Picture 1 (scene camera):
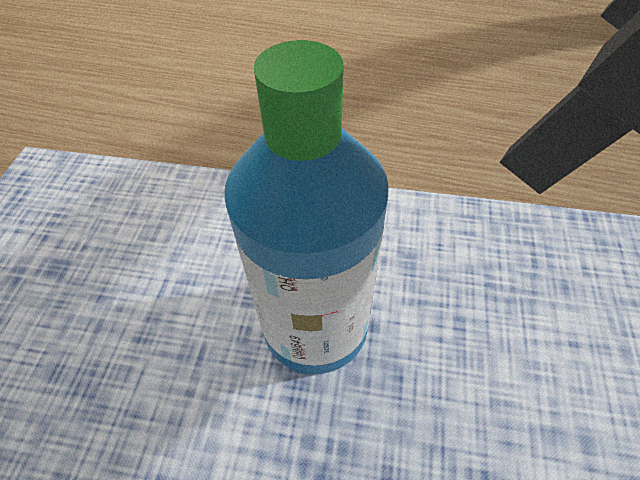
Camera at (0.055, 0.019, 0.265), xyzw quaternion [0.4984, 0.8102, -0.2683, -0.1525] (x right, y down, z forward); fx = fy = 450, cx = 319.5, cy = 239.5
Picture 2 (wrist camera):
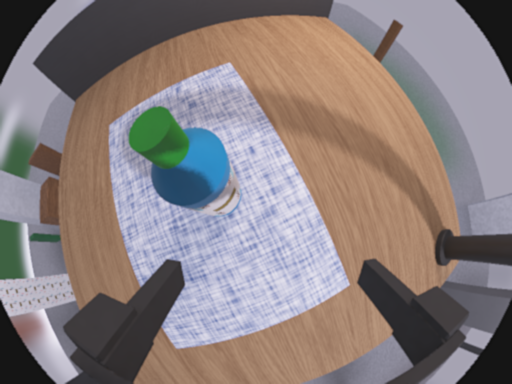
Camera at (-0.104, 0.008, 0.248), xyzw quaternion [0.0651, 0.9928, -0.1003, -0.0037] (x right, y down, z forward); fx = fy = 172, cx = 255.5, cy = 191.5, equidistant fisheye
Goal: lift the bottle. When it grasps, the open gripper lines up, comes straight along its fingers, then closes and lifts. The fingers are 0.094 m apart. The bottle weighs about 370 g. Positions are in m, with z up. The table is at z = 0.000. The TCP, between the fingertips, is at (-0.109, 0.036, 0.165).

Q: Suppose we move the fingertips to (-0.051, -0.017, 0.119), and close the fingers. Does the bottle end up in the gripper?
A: No

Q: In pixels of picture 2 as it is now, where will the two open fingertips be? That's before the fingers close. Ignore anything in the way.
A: (142, 199) and (245, 203)
